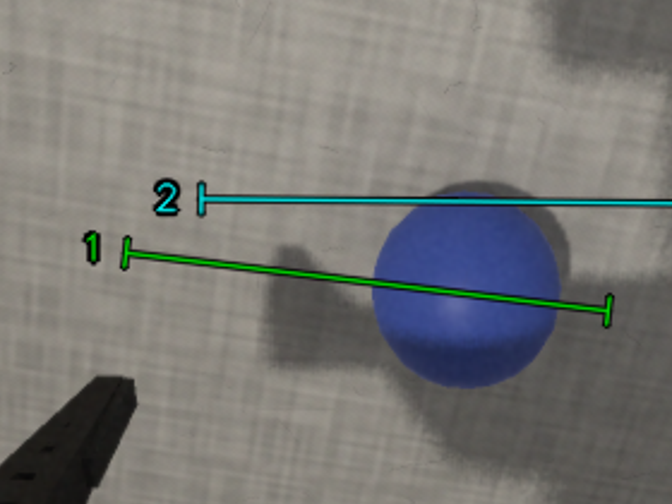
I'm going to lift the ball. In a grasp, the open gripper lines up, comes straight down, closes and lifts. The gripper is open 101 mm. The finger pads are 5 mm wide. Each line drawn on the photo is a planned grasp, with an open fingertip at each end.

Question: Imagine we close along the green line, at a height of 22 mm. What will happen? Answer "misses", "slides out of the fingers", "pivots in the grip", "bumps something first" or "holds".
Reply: holds
